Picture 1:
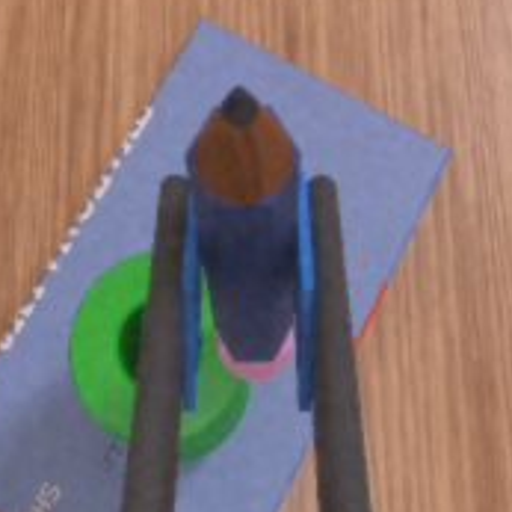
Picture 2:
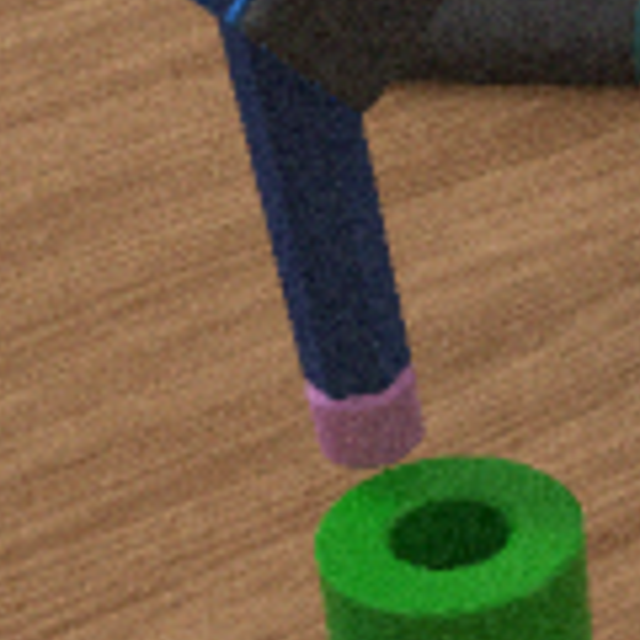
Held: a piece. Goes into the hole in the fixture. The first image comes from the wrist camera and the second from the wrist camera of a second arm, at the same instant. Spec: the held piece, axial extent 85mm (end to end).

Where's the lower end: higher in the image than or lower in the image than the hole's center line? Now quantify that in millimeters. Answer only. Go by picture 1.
0.0 mm

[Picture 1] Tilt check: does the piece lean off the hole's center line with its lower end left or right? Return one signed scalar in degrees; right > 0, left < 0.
+1

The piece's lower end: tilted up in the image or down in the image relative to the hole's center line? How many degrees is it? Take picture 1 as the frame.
Down, 5 deg

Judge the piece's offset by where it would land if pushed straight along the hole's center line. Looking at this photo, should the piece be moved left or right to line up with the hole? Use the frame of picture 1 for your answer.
It should be moved left.

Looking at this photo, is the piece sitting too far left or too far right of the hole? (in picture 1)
It's sitting too far right.
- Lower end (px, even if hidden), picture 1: (254, 341)
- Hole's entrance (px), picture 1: (159, 343)
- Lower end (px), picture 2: (374, 442)
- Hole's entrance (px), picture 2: (449, 528)
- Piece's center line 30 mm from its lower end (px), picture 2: (312, 165)
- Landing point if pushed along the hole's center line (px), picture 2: (377, 466)
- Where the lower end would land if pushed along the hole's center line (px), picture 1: (254, 343)

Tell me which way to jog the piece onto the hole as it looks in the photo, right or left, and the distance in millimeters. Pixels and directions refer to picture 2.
Right, 5.9 millimeters

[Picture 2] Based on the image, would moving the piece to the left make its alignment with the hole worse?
Yes
